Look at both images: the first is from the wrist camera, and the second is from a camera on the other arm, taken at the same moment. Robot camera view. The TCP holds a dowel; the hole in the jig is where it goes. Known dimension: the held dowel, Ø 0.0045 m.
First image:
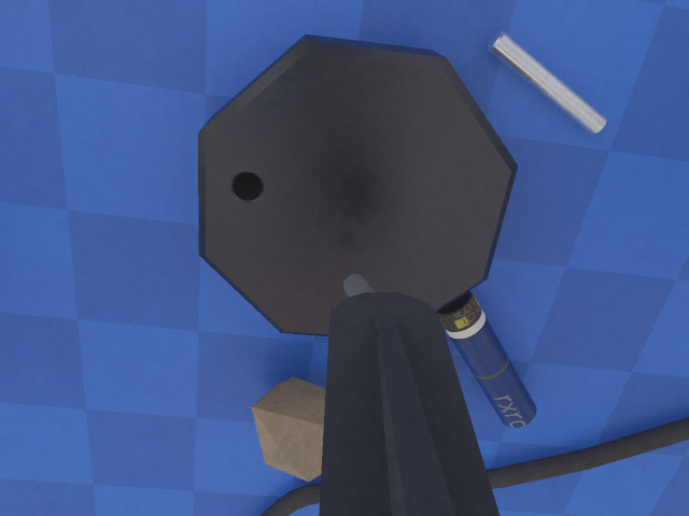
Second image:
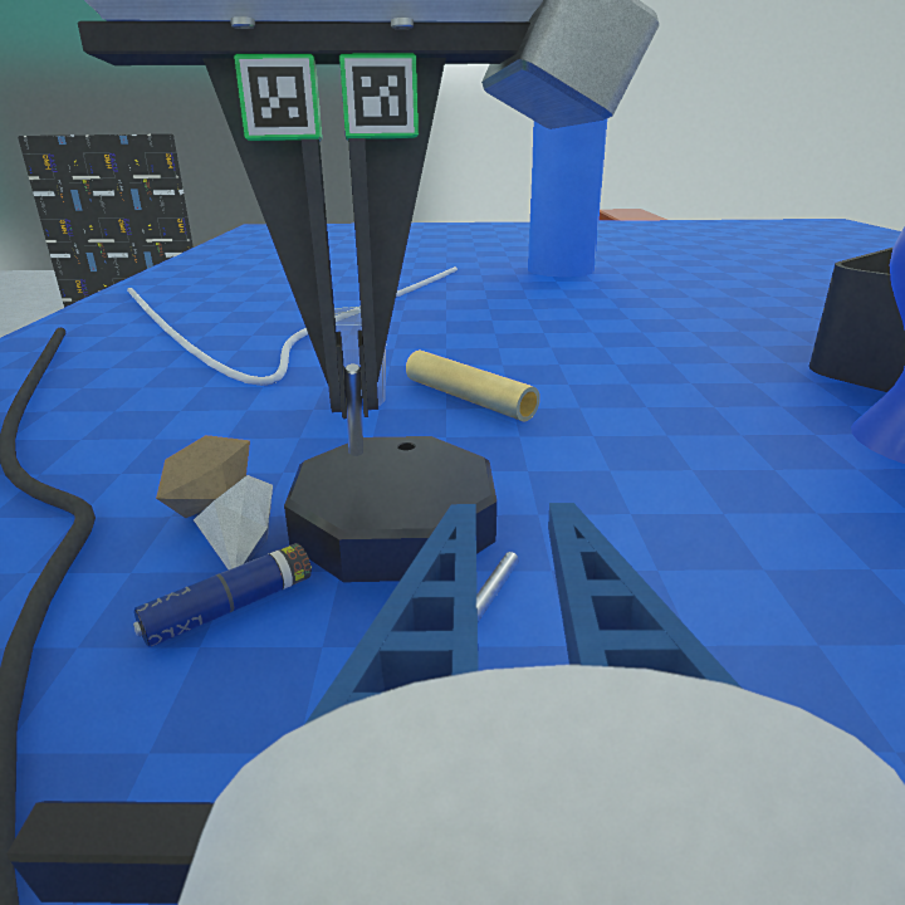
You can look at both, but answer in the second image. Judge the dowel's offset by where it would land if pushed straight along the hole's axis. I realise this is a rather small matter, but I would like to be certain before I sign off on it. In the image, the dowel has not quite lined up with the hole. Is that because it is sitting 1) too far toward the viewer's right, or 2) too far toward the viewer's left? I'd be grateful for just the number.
2

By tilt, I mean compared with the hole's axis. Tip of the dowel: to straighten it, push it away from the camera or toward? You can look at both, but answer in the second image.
Toward

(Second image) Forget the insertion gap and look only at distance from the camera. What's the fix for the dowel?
Move it away from the camera.

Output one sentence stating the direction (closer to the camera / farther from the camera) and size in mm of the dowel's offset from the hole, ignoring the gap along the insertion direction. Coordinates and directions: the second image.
The dowel is 21.0 mm closer to the camera.

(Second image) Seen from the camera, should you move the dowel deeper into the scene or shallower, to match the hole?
Deeper

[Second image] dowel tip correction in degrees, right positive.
2

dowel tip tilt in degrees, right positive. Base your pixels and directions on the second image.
-2
